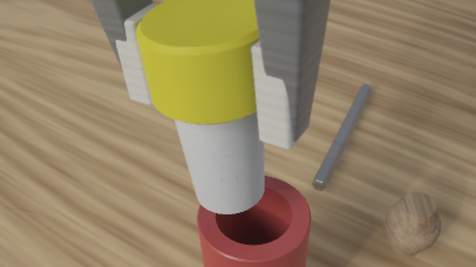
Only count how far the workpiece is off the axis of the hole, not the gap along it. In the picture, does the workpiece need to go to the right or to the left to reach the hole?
It needs to go to the right.
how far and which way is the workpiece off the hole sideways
5.5 mm left
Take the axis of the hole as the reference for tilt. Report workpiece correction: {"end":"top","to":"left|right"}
{"end":"top","to":"right"}
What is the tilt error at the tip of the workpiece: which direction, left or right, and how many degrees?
Right, 3°
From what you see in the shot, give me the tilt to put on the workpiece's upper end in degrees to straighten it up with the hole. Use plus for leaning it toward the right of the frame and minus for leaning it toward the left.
3°
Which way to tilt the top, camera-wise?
Toward the camera.
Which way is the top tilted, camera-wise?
Away from the camera.
